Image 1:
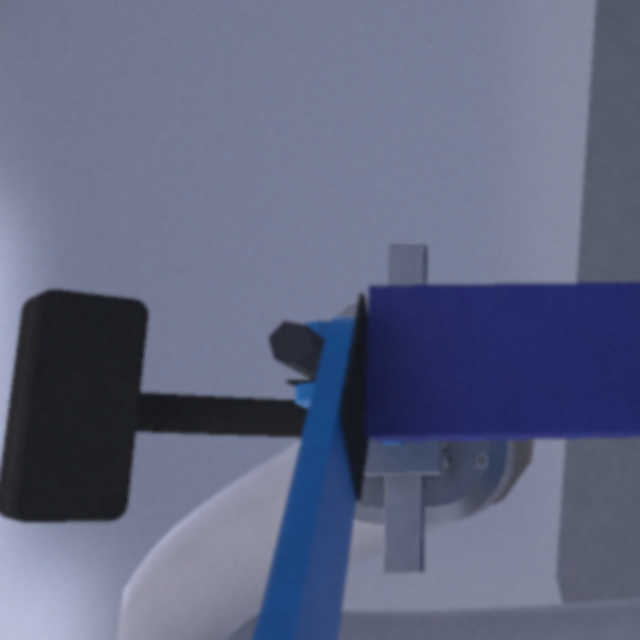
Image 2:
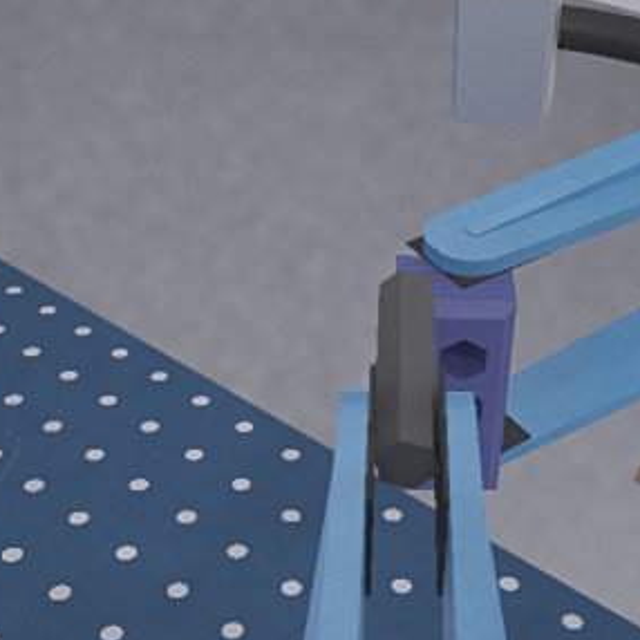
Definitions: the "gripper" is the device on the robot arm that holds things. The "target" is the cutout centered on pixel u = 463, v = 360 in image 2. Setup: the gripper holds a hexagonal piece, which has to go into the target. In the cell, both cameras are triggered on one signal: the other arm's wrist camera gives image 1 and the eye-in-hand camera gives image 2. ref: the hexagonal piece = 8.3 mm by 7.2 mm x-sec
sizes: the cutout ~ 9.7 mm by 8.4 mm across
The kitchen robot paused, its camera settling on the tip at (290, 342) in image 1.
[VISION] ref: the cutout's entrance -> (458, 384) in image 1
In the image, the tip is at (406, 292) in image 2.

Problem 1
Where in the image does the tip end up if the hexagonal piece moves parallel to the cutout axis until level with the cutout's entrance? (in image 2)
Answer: (407, 206)
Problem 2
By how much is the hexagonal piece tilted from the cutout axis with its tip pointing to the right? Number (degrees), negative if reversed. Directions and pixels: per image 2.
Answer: 0
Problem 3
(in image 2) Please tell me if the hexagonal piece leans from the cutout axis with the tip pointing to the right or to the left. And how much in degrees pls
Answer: 0°
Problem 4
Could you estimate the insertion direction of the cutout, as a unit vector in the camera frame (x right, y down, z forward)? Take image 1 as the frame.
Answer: [0.04, -0.22, -0.98]
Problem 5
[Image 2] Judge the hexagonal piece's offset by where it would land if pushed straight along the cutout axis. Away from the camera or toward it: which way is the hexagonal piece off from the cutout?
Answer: toward
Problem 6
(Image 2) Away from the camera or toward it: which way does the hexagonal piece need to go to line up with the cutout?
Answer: away
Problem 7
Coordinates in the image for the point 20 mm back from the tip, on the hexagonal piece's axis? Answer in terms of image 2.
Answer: (406, 383)
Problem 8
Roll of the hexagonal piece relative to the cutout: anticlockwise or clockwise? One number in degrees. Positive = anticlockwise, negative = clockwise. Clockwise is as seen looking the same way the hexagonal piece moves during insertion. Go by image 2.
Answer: 13
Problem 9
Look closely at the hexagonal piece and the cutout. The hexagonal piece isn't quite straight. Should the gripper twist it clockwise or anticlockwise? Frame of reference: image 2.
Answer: clockwise
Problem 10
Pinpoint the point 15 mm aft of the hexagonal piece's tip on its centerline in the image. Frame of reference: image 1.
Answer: (308, 354)
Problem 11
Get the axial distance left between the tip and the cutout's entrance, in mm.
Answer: 23.4
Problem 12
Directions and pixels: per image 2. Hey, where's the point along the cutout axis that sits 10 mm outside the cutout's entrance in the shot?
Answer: (465, 397)
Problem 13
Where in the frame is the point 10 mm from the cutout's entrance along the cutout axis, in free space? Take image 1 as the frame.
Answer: (462, 391)
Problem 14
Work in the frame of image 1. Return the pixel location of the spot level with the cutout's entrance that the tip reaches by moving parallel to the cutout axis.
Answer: (255, 318)
